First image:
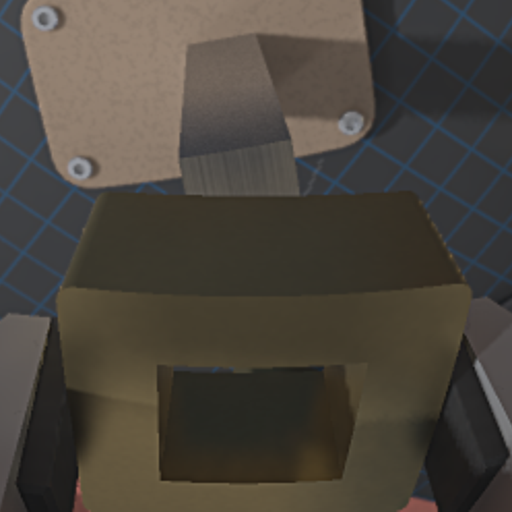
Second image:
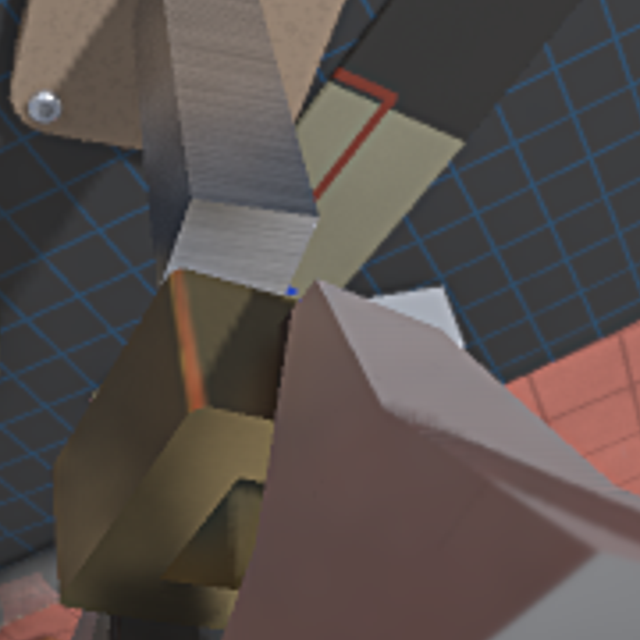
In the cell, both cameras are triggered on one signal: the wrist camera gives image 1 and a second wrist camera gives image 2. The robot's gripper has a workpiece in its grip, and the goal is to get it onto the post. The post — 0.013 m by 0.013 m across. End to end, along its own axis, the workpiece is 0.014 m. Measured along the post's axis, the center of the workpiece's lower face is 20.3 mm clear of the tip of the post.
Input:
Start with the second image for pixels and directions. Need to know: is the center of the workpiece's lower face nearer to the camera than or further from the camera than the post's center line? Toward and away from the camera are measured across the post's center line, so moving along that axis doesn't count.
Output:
nearer
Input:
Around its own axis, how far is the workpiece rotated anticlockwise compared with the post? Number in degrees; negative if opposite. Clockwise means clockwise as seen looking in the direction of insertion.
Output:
-11
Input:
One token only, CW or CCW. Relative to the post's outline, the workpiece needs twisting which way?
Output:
CCW
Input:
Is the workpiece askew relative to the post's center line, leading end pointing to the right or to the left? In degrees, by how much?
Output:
1° left
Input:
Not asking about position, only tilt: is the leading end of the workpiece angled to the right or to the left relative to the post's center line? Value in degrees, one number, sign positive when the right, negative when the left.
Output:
-1
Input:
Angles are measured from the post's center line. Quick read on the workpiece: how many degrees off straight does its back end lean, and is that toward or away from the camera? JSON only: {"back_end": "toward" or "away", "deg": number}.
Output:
{"back_end": "toward", "deg": 2}
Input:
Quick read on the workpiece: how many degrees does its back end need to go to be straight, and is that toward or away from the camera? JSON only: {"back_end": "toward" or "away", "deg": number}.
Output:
{"back_end": "away", "deg": 2}
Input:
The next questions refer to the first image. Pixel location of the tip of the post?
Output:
(243, 198)
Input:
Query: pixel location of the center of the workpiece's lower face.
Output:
(252, 319)
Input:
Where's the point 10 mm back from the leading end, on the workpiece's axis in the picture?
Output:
(255, 396)
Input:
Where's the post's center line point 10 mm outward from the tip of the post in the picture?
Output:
(249, 243)
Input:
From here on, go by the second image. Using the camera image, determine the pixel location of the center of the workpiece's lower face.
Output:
(250, 411)
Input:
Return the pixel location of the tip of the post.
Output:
(237, 256)
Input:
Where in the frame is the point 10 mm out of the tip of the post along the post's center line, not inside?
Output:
(251, 330)
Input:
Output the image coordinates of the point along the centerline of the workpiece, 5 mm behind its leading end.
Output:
(260, 456)
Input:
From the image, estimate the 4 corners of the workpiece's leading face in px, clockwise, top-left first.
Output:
(173, 262), (462, 340), (310, 521), (47, 471)
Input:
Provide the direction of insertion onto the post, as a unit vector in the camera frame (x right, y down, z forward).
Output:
[-0.20, -0.55, 0.81]
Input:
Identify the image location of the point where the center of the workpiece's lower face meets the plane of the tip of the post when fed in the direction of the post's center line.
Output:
(221, 249)
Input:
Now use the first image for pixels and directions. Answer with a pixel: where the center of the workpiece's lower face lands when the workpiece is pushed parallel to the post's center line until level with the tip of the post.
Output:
(240, 212)
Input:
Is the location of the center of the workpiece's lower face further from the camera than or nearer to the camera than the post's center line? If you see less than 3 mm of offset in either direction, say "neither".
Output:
neither
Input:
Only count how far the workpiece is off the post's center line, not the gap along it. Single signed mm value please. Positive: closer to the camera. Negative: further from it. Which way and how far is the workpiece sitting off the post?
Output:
-1.9
